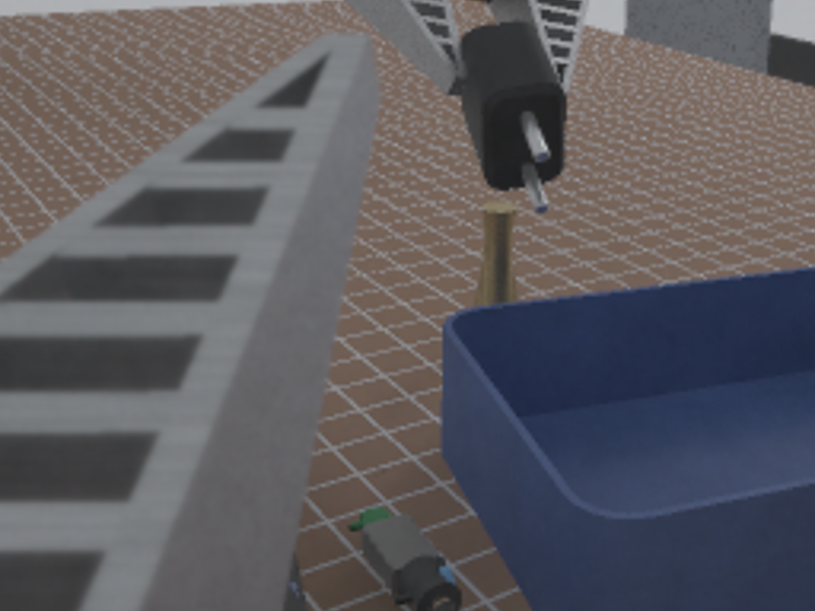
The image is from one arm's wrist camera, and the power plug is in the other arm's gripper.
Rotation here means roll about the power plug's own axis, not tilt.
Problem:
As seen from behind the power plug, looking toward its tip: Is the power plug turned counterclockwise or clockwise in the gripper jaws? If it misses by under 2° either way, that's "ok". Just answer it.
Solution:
clockwise
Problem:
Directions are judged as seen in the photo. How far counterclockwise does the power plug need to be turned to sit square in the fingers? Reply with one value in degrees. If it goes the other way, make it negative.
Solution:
-22
